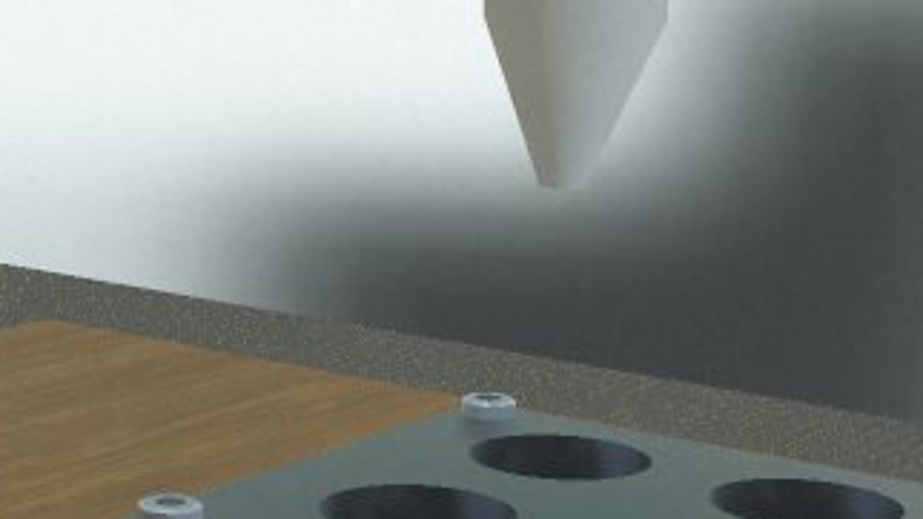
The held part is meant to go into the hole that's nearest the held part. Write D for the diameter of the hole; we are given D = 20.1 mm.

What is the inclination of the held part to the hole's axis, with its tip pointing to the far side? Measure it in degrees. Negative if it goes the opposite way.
-1
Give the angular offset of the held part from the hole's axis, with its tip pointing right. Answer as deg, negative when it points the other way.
0
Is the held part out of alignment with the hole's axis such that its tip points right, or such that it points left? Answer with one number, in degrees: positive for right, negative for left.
0
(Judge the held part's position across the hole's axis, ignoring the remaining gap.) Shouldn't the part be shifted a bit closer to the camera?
Yes
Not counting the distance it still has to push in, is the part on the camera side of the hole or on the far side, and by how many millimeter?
On the far side, 3.1 mm.
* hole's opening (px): [559, 456]
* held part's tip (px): [561, 186]
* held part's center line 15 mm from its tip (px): [572, 39]
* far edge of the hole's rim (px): [561, 435]
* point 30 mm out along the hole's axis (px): [579, 177]
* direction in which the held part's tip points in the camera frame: [-0.04, 0.93, 0.36]
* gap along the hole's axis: 28.5 mm
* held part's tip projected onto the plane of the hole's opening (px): [543, 448]
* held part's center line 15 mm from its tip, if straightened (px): [572, 40]
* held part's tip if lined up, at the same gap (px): [578, 191]
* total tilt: 1 deg
